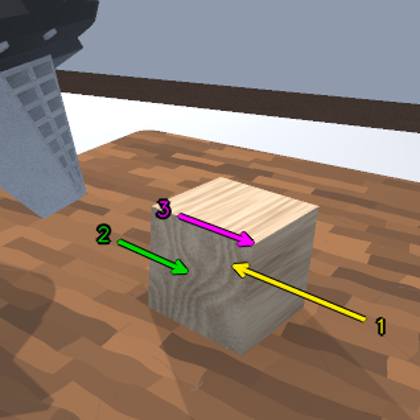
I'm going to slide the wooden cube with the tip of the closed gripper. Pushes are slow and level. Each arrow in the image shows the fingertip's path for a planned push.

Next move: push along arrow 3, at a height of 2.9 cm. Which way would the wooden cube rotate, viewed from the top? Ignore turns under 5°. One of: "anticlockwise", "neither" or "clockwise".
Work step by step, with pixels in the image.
The push goes from [180, 216] to [251, 242].
In the image, it goes mostly right.
The center of mass is at [230, 258].
The push's line passes above the center of mass.
Pushing right, above the center of mass, turns it clockwise.
Answer: clockwise
